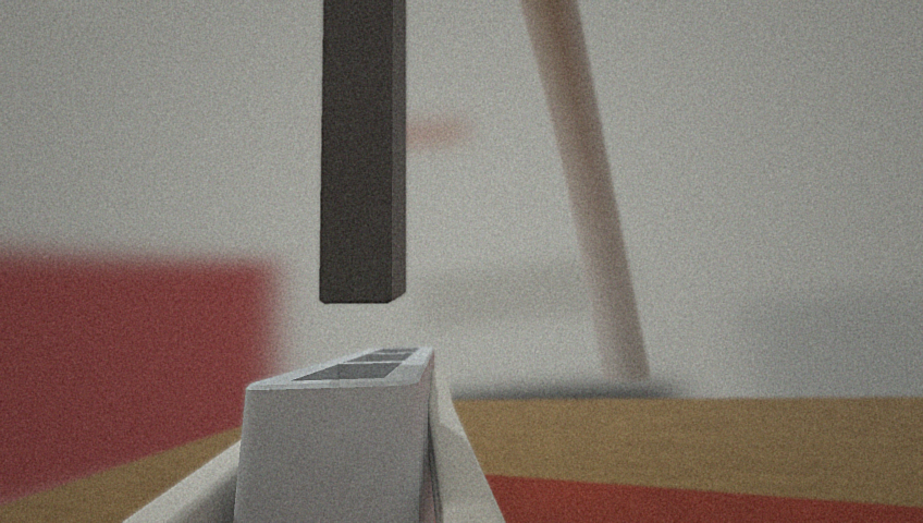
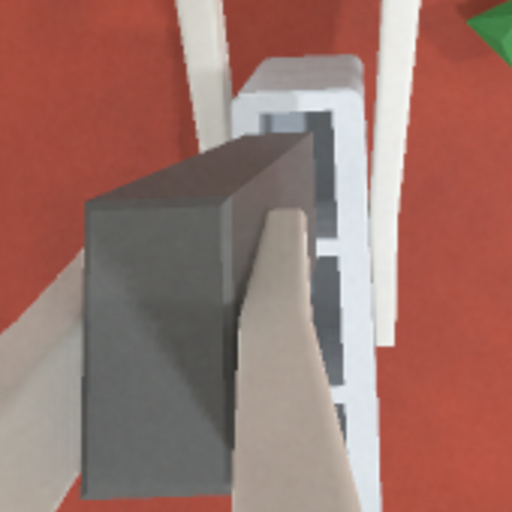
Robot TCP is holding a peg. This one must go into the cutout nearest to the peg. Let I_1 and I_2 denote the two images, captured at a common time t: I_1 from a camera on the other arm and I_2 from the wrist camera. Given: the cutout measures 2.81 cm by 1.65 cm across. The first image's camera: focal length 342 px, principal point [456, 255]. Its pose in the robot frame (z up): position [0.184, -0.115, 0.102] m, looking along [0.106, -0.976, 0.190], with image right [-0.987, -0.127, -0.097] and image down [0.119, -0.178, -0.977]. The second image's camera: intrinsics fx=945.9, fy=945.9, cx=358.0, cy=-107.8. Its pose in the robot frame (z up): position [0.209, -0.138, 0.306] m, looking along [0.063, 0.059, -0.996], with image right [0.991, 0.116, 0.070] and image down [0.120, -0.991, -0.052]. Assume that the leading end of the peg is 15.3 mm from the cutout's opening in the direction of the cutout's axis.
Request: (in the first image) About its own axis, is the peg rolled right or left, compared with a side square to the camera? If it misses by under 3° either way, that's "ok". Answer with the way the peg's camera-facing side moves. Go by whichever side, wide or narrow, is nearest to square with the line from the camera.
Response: Left

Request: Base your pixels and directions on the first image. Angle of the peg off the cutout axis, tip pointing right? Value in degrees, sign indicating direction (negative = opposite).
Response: 1

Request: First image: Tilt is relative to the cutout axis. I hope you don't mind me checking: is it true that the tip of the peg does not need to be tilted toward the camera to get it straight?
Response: No
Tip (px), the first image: [369, 299]
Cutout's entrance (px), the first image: [356, 369]
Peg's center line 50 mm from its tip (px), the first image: [371, 85]
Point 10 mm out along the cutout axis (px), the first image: [358, 323]
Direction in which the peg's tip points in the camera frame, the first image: [0.01, 1.00, -0.05]
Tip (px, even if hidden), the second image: [281, 196]
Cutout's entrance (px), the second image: [298, 176]
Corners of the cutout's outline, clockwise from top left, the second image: [258, 113], [332, 110], [338, 238], [263, 242]
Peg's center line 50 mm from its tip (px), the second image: [247, 236]
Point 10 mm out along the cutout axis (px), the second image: [294, 188]
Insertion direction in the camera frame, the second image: [0.00, 0.04, 1.00]
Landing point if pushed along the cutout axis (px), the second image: [287, 176]
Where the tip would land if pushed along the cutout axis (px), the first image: [367, 369]
